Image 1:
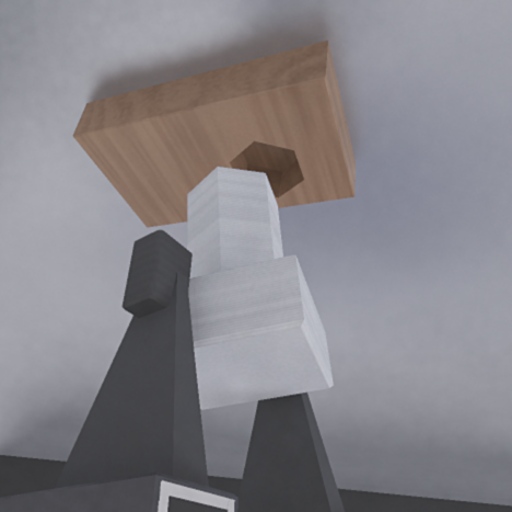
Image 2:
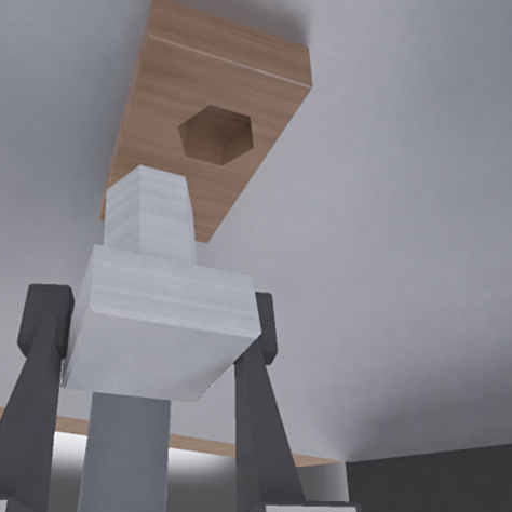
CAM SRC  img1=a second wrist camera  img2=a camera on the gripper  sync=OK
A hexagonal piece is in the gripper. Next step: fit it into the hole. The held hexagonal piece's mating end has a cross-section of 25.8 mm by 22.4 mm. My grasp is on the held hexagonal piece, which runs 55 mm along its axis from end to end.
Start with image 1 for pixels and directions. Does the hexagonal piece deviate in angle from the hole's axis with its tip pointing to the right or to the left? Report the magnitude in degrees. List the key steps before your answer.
Tip at [233, 196]
50 mm back along its center line: [242, 356]
If it were straight, that would be at [203, 357]
The difference has a component of 37.6 px to the right
At about 4.29 px/mm, that's 37.6 / 4.29 = 8.8 mm
Its tail end leans asin(8.8 / 50) = 10° that way, so its tip points to the left
Answer: Left, 10 degrees
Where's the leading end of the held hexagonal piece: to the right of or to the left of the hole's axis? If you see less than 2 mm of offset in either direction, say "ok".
Left
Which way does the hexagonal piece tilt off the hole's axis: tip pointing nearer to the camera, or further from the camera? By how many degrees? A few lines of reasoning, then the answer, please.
If it were straight, the hexagonal piece would be seen about 48° from end-on
It's seen about 46° from end-on
Its tail end leans 48 - 46 = 2° nearer to the camera, so its tip points further from the camera
Answer: Further, 2 degrees
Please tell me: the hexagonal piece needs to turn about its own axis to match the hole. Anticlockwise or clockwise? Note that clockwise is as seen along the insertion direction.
Anticlockwise
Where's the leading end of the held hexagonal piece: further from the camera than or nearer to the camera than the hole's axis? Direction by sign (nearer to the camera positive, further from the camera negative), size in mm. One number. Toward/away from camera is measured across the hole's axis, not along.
17.9
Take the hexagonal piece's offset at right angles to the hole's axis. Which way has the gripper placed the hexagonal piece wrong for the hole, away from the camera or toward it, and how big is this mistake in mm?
Toward the camera, 17.9 mm.
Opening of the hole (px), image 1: [267, 171]
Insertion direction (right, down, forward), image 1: [0.11, -0.87, 0.48]
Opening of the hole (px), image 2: [216, 137]
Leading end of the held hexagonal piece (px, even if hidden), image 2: [150, 197]
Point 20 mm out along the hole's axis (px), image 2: [215, 185]
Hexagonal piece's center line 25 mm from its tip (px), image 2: [151, 264]
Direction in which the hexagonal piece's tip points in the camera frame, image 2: [-0.05, -0.83, 0.56]
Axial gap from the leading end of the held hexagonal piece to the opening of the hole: 30.1 mm
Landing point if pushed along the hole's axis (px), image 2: [157, 121]
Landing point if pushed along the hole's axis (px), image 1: [246, 124]
